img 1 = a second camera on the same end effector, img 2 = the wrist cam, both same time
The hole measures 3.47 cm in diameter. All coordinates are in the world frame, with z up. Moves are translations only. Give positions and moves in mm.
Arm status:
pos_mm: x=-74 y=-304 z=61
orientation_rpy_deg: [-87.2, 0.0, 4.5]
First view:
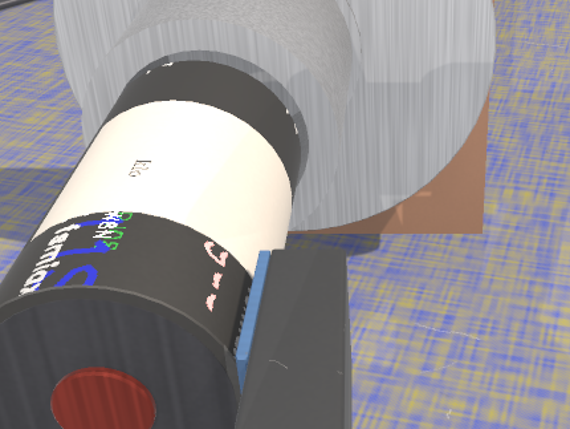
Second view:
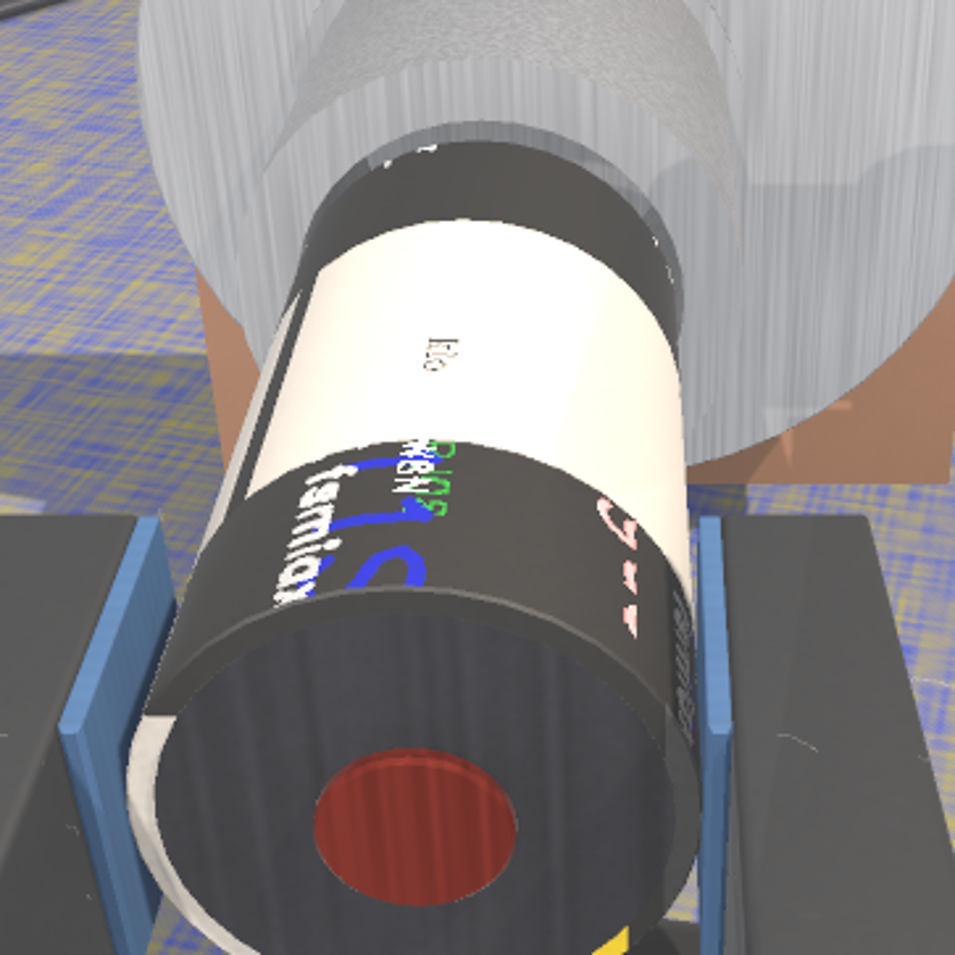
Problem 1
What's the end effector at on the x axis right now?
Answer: -74 mm
